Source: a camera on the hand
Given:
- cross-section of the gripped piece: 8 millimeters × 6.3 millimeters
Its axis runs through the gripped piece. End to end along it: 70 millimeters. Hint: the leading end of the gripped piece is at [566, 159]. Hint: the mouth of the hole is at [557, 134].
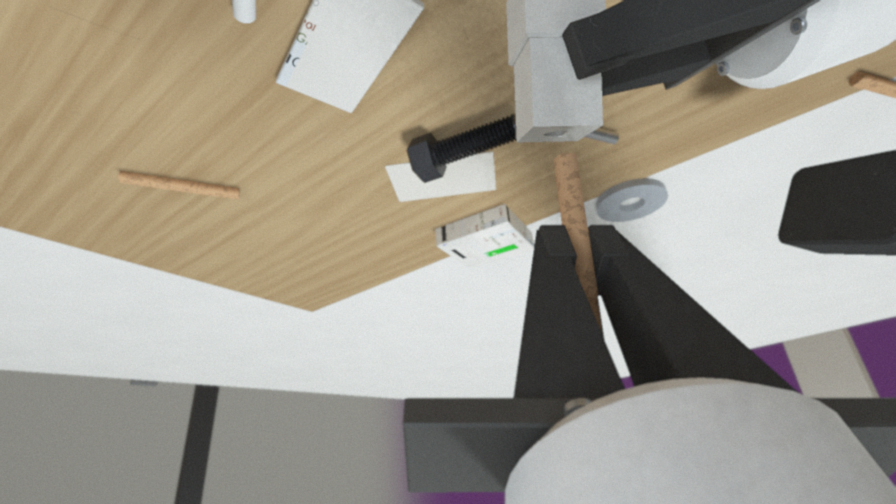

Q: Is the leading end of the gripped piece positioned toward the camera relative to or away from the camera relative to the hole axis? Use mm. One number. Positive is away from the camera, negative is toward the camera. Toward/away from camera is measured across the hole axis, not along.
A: -1
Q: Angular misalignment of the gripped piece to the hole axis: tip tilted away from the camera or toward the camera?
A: away
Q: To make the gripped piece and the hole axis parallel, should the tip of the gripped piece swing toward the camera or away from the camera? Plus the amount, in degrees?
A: toward, 26°
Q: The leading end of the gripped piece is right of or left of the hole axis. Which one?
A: right
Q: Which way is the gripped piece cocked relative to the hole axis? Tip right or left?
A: left
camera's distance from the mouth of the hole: 16.1 cm
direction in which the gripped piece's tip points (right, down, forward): [-0.01, -0.90, 0.43]
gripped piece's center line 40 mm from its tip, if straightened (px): [570, 282]
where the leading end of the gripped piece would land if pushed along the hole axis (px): [565, 133]
